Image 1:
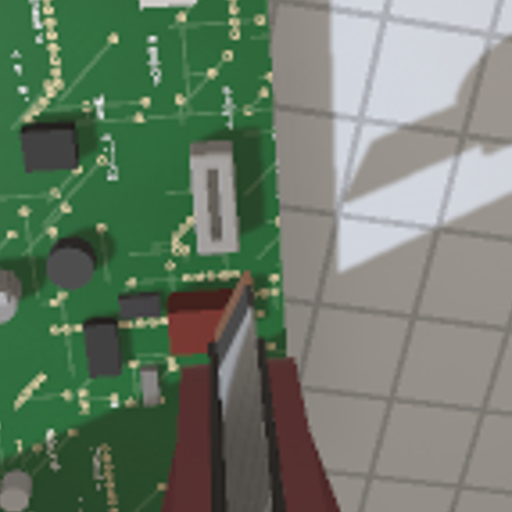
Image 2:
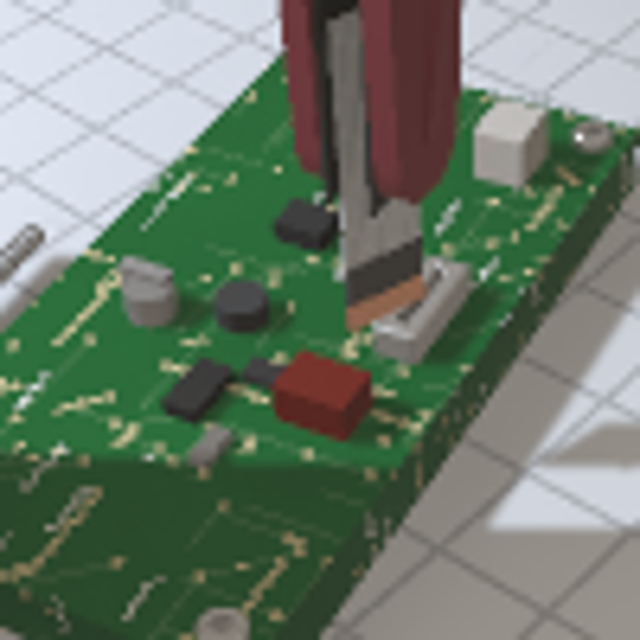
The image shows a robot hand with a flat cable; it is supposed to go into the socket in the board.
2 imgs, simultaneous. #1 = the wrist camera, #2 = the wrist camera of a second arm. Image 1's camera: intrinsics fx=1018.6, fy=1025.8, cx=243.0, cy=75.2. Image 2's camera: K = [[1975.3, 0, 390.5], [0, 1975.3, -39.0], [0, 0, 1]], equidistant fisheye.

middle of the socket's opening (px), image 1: [215, 205]
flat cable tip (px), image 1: [232, 302]
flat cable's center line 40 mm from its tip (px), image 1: [247, 495]
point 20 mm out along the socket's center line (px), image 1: [218, 275]
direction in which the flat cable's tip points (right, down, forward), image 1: [-0.05, -0.33, 0.94]
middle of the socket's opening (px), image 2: [422, 294]
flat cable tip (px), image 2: [386, 312]
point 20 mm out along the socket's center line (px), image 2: [415, 177]
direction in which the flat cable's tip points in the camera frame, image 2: [0.04, 0.86, 0.50]
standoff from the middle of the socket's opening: 7.2 mm
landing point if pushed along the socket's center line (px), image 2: [389, 353]
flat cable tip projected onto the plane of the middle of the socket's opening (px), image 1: [230, 277]

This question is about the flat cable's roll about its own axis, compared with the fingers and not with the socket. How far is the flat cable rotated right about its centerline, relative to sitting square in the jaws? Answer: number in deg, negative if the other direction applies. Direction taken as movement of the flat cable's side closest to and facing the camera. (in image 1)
26.9

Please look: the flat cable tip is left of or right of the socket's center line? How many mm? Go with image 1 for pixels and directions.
right, 1.7 mm

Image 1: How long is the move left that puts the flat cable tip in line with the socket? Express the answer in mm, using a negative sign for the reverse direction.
1.7

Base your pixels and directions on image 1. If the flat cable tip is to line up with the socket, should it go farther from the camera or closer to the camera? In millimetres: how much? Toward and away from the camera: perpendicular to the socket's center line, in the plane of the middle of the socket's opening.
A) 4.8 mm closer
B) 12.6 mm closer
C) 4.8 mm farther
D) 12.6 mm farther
B

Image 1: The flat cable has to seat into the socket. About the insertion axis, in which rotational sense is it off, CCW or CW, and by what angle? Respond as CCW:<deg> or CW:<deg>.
CW:26.9

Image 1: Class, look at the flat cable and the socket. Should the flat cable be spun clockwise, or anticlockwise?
anticlockwise

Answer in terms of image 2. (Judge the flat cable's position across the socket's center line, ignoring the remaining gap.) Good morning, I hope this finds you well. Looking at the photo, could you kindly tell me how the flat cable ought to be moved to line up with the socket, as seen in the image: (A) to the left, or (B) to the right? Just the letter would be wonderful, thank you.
B
